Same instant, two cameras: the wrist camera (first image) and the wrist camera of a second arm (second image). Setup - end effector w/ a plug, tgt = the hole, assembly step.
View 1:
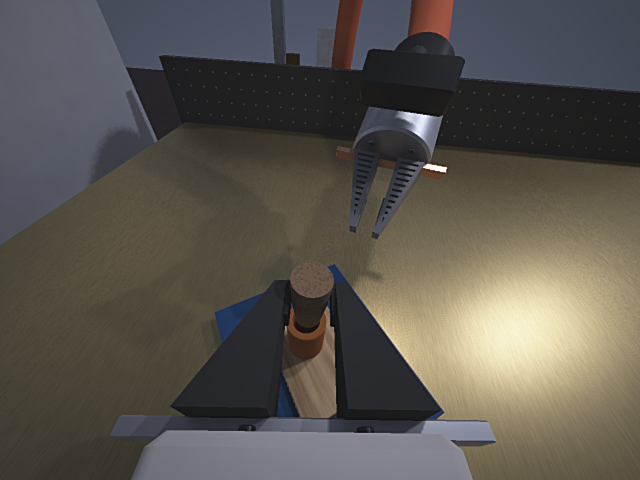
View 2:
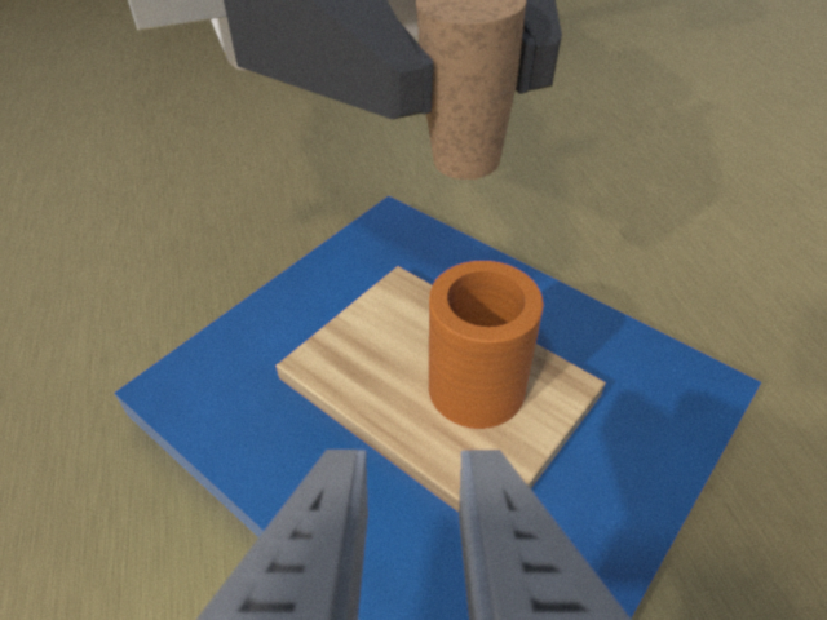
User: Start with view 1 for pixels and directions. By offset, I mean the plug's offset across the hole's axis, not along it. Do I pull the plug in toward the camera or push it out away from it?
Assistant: Push it out away from the camera, 13.6 mm.
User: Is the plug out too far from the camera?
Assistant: No
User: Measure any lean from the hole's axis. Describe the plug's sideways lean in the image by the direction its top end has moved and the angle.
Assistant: Right, 2.0°
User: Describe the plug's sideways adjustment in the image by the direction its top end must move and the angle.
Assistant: Left, 2.0°
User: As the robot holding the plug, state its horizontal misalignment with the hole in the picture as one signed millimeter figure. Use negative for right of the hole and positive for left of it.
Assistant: -1.0 mm
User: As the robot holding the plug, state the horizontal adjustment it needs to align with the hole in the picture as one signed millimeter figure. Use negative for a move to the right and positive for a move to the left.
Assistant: +1.0 mm
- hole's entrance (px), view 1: (306, 319)
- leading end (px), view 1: (308, 314)
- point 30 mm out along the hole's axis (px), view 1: (307, 298)
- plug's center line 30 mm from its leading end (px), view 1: (311, 286)
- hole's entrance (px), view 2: (485, 298)
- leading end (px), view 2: (466, 159)
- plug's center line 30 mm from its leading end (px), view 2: (469, 33)
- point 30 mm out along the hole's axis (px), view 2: (495, 206)
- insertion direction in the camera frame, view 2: [0.01, 0.68, 0.73]
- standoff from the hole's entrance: 34.4 mm
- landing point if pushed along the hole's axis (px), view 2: (460, 266)
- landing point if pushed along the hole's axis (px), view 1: (307, 338)
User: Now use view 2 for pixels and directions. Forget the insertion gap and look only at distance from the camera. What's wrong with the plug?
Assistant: Too far from the camera.
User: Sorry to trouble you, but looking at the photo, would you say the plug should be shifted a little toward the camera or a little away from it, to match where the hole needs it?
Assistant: toward
